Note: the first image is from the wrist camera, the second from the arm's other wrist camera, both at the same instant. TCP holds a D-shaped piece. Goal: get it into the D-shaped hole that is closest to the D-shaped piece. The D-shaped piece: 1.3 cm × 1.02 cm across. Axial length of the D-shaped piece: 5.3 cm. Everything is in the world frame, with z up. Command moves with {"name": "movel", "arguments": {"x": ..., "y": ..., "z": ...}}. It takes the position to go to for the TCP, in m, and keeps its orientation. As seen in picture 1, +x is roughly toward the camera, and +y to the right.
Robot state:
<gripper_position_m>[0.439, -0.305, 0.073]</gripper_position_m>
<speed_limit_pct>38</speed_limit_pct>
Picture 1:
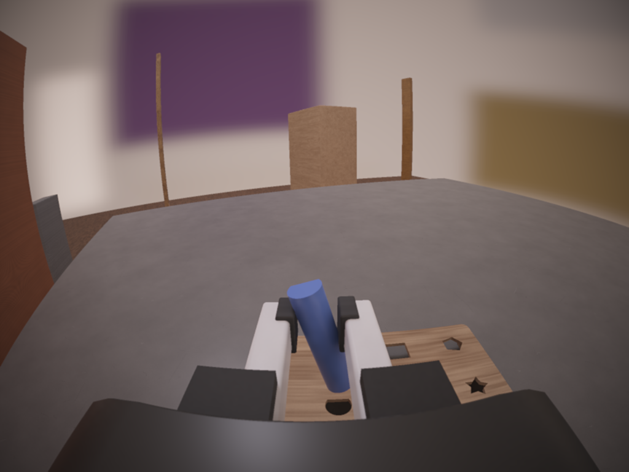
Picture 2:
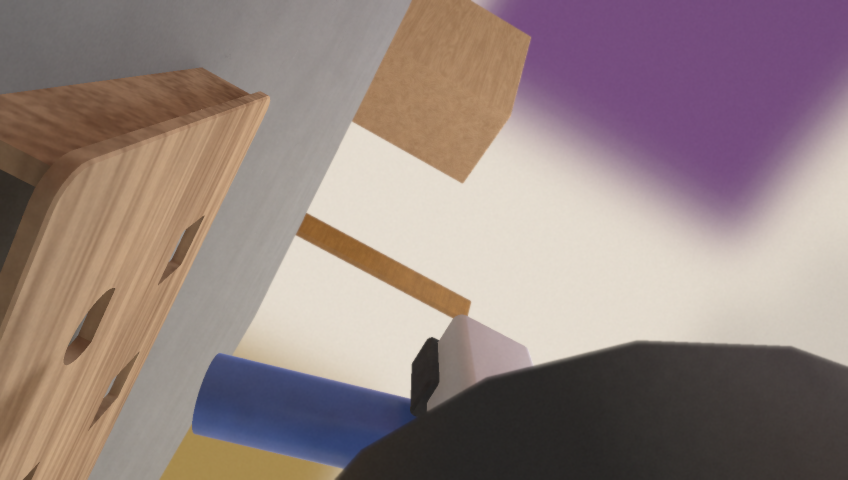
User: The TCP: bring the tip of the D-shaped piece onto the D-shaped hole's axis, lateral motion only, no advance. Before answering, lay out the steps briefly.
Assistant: Now at [0.439, -0.305, 0.073]
Move by [-0.002, 0.000, 0.000]
x: 0.439 - 0.002 = 0.437
y: -0.305 + 0.000 = -0.305
z: 0.073 + 0.000 = 0.073
So: {"name": "movel", "arguments": {"x": 0.437, "y": -0.305, "z": 0.073}}
